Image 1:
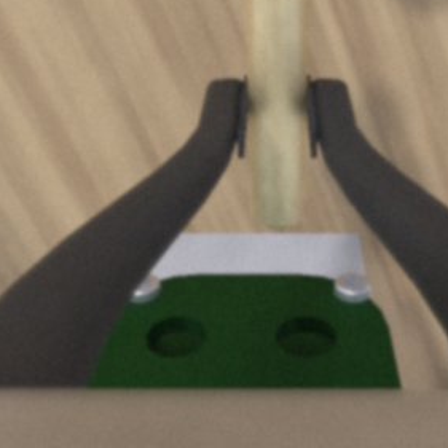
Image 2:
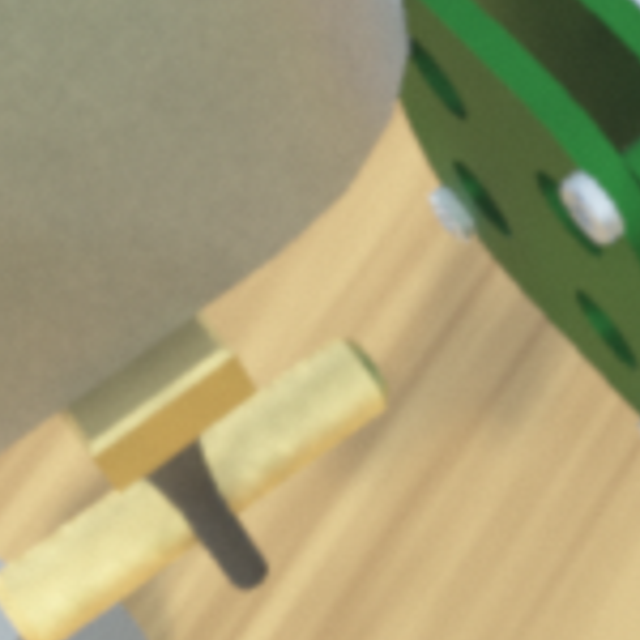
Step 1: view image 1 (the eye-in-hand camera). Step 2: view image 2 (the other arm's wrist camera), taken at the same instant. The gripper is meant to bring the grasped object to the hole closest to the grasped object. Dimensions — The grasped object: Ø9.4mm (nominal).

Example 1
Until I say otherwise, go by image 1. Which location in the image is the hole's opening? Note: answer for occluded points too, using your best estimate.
x=306, y=336
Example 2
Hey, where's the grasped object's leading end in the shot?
x=278, y=217
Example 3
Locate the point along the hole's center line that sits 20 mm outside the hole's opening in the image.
x=307, y=235
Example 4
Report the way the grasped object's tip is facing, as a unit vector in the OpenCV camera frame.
[0.00, 0.92, 0.39]
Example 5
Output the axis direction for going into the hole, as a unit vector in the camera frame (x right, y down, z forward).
[0.00, 0.94, 0.34]
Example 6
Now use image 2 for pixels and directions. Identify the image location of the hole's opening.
x=482, y=198
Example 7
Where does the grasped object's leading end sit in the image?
x=370, y=365
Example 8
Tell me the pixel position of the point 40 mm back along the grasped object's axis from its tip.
x=38, y=600
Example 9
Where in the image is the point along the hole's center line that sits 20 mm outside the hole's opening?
x=329, y=310
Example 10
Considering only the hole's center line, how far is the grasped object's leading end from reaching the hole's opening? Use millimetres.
20 mm
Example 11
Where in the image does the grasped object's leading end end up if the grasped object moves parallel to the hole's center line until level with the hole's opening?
x=518, y=255
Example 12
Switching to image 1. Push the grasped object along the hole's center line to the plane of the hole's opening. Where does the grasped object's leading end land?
x=278, y=313
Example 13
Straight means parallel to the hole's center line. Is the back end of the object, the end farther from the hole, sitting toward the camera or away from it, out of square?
Toward the camera
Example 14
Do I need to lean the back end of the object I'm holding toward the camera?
No.
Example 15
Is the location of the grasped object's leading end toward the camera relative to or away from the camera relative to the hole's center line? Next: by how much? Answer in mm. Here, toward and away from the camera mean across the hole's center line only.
Away, 6 mm
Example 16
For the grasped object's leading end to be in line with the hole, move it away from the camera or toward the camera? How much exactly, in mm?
Toward, 6 mm
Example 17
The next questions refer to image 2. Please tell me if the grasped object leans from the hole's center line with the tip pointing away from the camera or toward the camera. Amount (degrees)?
Away, 3°
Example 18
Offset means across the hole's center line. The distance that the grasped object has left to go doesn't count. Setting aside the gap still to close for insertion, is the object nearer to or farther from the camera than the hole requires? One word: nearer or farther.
farther
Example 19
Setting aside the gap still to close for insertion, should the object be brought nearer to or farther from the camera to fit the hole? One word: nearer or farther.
nearer
